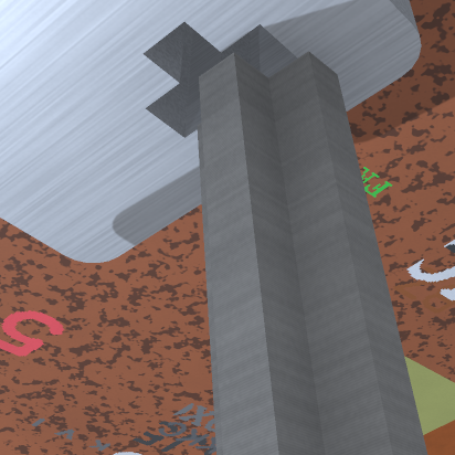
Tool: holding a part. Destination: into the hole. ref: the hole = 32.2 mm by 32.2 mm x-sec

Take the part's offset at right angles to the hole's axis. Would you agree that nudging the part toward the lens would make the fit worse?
No

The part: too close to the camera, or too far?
Too far

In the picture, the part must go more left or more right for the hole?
More left

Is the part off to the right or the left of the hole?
It's off to the right.

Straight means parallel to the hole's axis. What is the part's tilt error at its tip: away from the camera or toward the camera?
The tip is off by 6° toward the camera.

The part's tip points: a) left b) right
a

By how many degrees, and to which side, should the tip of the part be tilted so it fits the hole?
5° to the right

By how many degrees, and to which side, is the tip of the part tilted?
5° to the left
